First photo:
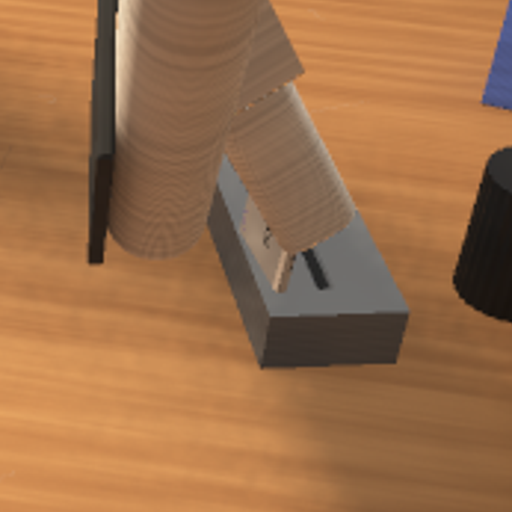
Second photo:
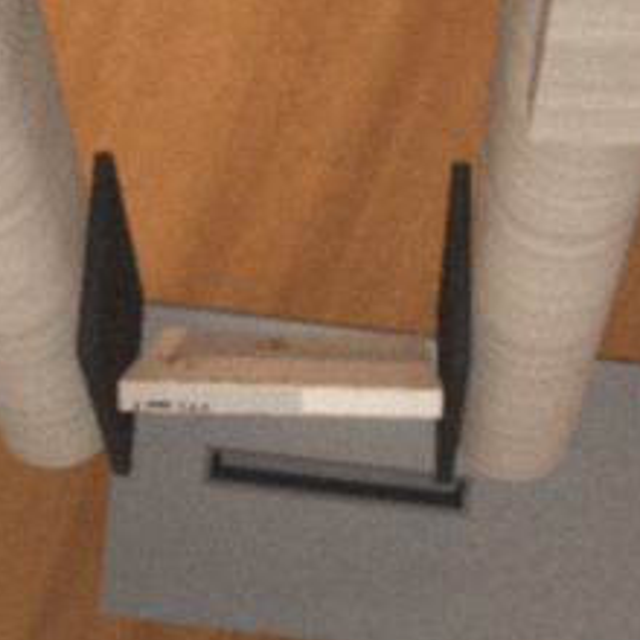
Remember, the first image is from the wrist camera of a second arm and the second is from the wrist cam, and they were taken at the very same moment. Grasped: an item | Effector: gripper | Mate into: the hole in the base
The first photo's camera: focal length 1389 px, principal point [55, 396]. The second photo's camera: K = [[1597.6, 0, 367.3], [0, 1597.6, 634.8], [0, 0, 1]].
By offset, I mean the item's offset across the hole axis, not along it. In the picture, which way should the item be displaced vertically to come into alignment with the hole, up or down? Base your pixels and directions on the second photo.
Down

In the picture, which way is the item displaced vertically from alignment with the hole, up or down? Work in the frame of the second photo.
Up

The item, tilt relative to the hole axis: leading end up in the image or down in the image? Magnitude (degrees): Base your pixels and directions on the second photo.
Up, 5 degrees

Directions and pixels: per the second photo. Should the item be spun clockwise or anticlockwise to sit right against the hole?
clockwise

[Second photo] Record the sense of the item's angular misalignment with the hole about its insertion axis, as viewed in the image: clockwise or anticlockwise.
anticlockwise

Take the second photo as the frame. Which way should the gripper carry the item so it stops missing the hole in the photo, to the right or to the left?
It should carry it to the right.

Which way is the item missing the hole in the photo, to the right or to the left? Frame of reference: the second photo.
It's missing it to the left.
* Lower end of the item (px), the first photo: [261, 261]
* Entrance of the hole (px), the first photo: [310, 254]
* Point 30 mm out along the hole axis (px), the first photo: [334, 134]
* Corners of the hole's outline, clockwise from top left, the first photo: [290, 222], [301, 222], [331, 287], [319, 287]
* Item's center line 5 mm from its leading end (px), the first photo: [266, 242]
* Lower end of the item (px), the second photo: [293, 342]
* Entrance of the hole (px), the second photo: [337, 481]
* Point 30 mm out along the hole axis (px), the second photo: [330, 532]
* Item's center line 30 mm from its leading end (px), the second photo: [282, 396]
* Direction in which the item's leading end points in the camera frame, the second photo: [-0.02, -0.31, 0.95]
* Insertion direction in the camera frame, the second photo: [0.00, -0.23, 0.97]
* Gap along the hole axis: 2.4 mm
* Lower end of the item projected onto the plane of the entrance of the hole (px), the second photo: [294, 341]
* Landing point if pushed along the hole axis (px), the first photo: [260, 270]
